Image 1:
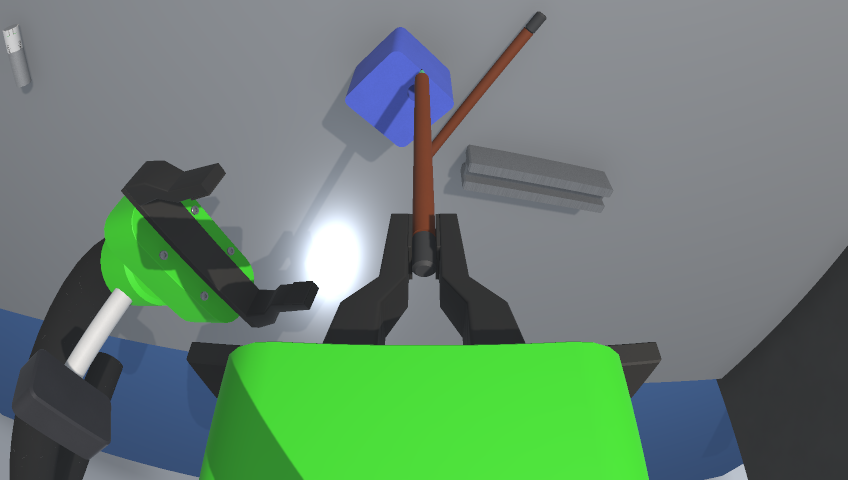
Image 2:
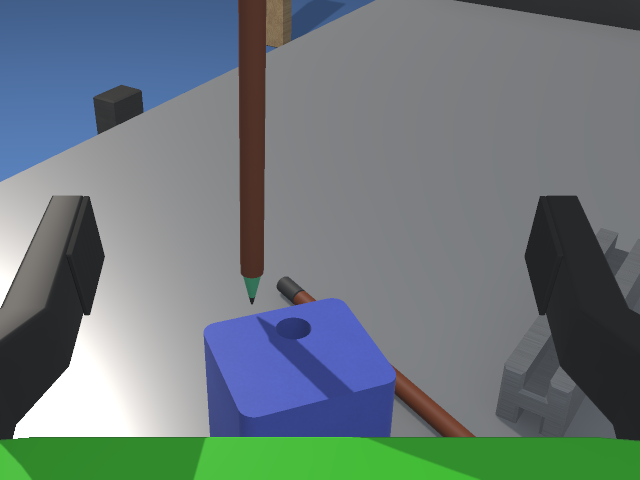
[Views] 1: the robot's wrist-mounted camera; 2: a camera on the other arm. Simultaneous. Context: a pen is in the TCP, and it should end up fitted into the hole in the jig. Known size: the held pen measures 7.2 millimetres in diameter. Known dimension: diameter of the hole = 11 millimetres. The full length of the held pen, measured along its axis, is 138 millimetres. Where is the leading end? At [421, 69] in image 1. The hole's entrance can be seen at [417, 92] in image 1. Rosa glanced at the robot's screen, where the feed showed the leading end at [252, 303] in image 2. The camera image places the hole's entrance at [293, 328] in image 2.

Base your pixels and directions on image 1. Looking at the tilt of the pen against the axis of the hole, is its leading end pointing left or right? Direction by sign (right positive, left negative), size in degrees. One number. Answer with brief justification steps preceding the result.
Leading end at [421, 69]
50 mm back along its center line: [422, 115]
If it were straight, that would be at [421, 113]
The difference has a component of 1.1 px right
At about 2.32 px/mm, that's 1.1 / 2.32 = 0.5 mm
Its back end leans asin(0.5 / 50) = 1° that way, so its leading end points left
Answer: -1

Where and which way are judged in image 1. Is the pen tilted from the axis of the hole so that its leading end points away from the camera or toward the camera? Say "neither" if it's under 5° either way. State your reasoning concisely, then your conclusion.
If it were straight, the pen would be seen about 23° from end-on
It's seen about 24° from end-on
Its back end leans 24 - 23 = 1° away from the camera, so its leading end points toward the camera
Answer: neither

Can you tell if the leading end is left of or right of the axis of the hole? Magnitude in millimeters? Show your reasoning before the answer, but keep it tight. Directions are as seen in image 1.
Leading end at [421, 69], hole at [417, 92]
Gap along the axis ≈ 3.1 mm
Pushed straight in, it lands at [421, 67]
Its miss has a component of 3.9 px right
Scale that way ≈ 1.86 px/mm
Offset = 3.9 / 1.86 = 2.1 mm
Answer: Right, 2.1 mm

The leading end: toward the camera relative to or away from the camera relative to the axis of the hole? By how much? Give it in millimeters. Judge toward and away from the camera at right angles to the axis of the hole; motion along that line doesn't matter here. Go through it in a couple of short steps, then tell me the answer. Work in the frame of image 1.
Image 1: leading end at [421, 69], hole at [417, 92]
Image 2: leading end at [252, 303], hole at [293, 328]
Let g be the gap along the axis, d the offset away from image 1's camera, and s the offset to the right in image 1
s ≈ 2.1 mm
In image 1 it looks -12.5 mm out along the axis: 0.43 g + 0.9 d - 0.01 s = -12.5
In image 2 it looks 7.5 mm out along the axis: 0.8 g - 0.25 d + 0.55 s = 7.5
Solving: g = 3.1 mm, d = -15.4 mm
Answer: Toward, 15.4 mm
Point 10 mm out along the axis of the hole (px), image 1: [417, 100]
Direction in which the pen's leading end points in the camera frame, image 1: [-0.01, -0.71, 0.70]
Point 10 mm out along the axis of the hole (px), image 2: [293, 301]
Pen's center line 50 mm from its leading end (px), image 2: [252, 159]
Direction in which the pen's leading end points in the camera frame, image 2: [-0.04, 0.85, 0.52]
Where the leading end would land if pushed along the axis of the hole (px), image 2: [252, 311]
